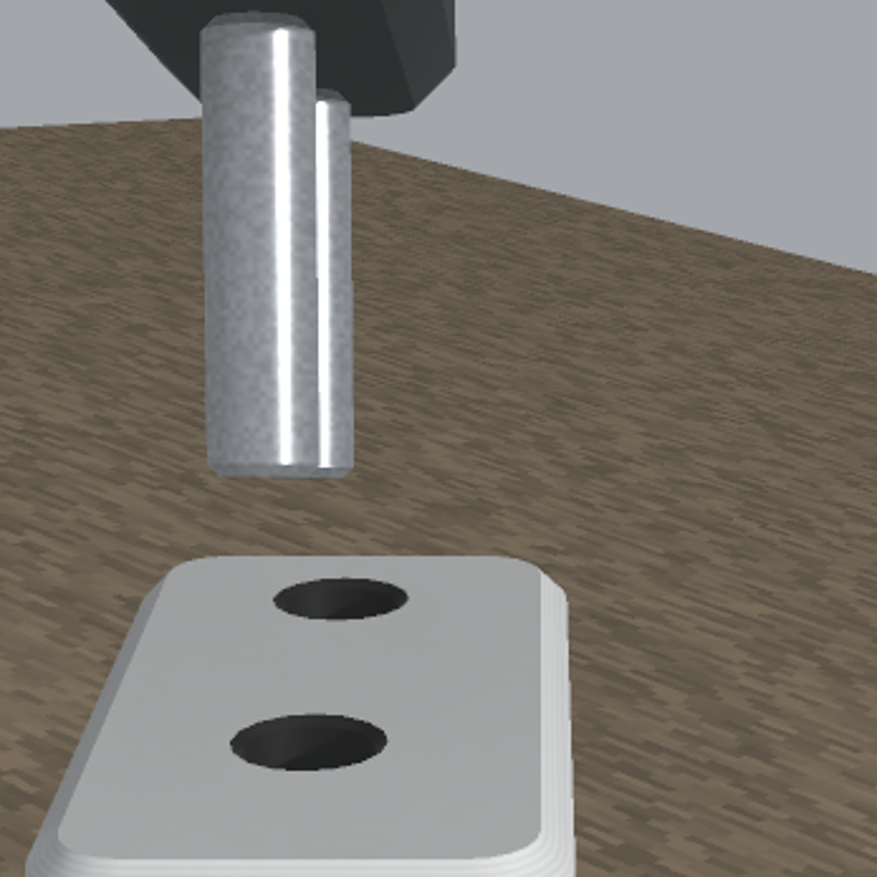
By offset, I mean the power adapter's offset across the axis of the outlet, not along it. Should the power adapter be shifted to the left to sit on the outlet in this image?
No

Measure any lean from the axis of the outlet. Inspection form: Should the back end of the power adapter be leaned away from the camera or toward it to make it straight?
The back end should be leaned 16° toward the camera.

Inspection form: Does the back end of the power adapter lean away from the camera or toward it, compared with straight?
The back end leans 16° away from the camera.

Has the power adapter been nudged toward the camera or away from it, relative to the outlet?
Toward it
